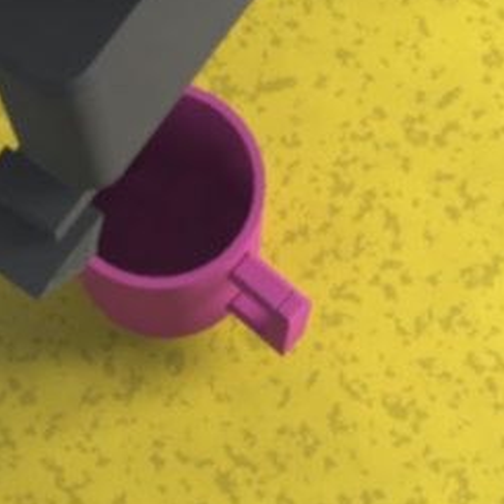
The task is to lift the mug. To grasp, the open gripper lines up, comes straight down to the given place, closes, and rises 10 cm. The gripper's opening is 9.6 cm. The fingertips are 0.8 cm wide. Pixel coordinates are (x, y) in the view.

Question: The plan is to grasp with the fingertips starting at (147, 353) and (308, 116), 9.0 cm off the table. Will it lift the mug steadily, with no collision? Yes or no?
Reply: No
